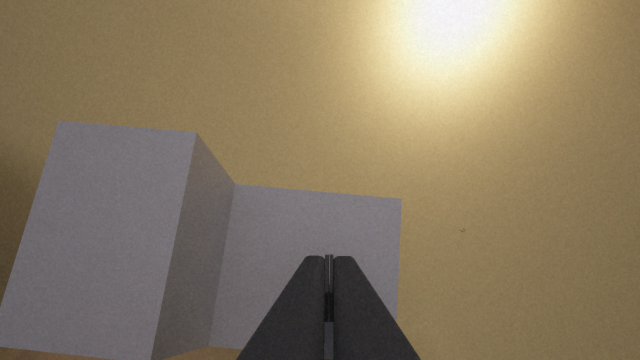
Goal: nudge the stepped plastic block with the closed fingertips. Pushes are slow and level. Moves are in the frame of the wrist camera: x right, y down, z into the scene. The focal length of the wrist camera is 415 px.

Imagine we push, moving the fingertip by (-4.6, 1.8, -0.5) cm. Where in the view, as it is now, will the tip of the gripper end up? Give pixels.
(178, 330)

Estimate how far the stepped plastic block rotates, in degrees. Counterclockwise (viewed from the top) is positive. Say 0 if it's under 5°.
-23
